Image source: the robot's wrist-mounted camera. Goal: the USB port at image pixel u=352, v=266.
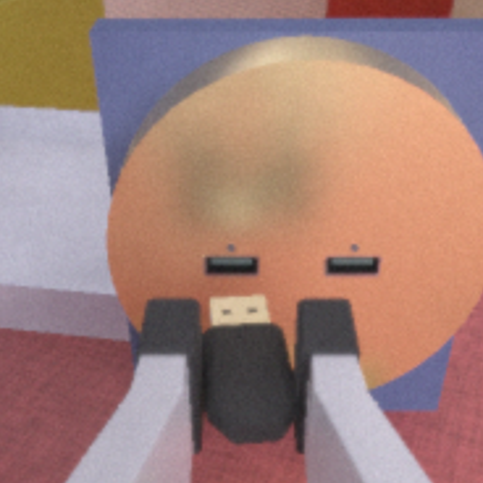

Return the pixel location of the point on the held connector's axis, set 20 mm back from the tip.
(246, 362)

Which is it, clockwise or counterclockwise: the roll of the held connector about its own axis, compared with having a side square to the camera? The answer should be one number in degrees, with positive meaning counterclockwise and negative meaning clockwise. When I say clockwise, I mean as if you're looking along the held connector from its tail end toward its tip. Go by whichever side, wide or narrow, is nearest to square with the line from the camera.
-6

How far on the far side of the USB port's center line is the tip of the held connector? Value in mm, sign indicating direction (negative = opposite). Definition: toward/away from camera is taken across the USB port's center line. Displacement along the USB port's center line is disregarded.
-5.0

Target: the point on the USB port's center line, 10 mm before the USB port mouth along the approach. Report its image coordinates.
(357, 289)

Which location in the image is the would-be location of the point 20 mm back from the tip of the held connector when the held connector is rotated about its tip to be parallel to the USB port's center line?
(236, 362)

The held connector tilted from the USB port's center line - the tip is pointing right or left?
left

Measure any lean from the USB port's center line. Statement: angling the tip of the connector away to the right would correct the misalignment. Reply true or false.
true

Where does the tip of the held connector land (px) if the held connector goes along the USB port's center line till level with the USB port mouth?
(238, 260)

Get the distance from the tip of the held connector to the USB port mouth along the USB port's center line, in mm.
18.4

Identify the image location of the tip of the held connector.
(237, 304)

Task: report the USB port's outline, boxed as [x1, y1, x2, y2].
[326, 257, 379, 274]

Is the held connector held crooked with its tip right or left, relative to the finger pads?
left
